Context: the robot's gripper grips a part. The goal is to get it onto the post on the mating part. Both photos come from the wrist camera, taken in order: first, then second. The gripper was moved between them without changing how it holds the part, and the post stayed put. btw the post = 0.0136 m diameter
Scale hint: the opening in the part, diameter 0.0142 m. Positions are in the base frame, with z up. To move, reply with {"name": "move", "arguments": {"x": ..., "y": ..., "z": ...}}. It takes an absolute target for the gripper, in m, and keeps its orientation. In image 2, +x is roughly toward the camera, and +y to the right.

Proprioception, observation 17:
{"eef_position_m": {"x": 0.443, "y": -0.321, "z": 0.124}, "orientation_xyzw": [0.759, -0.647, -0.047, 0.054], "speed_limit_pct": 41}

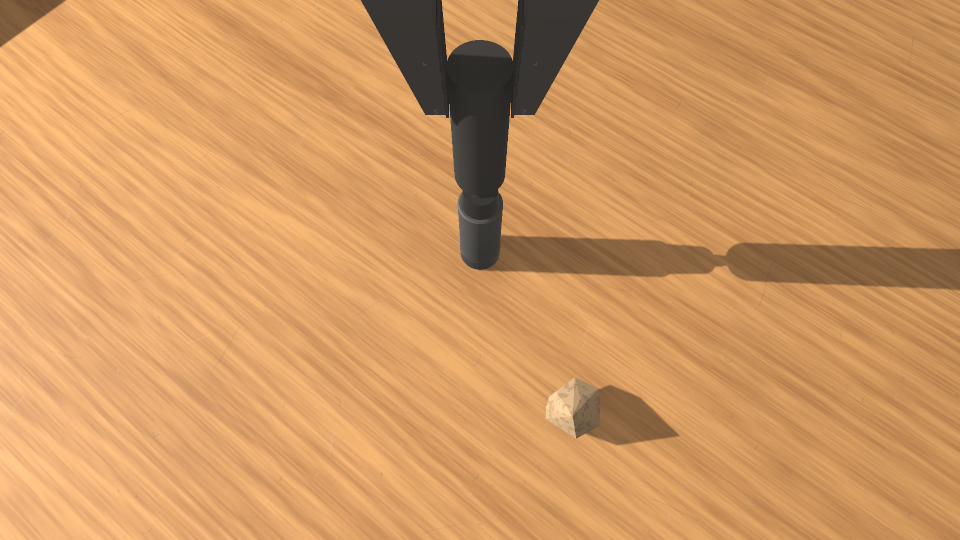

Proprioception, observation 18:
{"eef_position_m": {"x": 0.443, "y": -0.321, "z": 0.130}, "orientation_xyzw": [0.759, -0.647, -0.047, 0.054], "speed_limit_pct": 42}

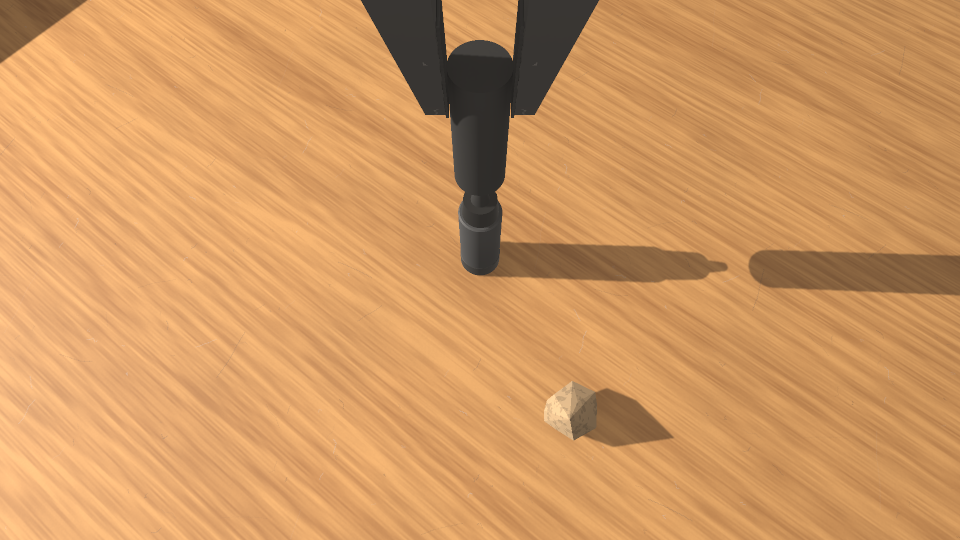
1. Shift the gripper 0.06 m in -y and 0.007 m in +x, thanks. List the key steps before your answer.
Now at {"x": 0.443, "y": -0.321, "z": 0.130}
Move by {"x": 0.007, "y": -0.060, "z": 0.000}
x: 0.443 + 0.007 = 0.450
y: -0.321 - 0.060 = -0.381
z: 0.130 + 0.000 = 0.130
Answer: {"name": "move", "arguments": {"x": 0.450, "y": -0.381, "z": 0.130}}
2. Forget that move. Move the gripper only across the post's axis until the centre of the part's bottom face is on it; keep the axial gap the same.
{"name": "move", "arguments": {"x": 0.443, "y": -0.321, "z": 0.130}}
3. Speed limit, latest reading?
42%
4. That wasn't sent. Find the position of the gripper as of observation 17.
{"x": 0.443, "y": -0.321, "z": 0.124}
